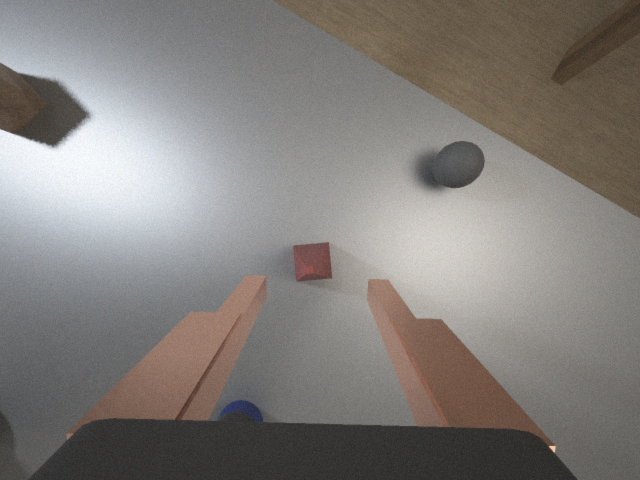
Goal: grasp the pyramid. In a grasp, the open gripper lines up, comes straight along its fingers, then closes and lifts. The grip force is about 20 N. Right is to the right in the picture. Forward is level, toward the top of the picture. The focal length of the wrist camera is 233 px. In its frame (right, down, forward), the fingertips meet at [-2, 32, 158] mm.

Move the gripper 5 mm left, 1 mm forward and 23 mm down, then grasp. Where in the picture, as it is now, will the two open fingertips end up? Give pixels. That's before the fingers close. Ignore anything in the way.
[267, 279] and [354, 282]

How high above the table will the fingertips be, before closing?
43 mm

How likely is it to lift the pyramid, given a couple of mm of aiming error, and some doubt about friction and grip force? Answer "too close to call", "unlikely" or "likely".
likely

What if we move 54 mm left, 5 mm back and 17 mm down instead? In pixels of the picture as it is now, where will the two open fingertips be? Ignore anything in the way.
[199, 288] and [290, 291]

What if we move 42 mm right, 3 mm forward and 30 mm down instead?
[327, 275] and [411, 277]

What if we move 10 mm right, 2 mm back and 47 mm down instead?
[289, 279] and [367, 281]

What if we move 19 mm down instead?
[272, 281] and [362, 284]

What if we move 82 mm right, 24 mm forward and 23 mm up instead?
[400, 250] and [516, 254]

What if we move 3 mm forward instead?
[266, 281] and [367, 284]

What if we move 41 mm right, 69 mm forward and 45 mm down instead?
[325, 198] and [402, 200]
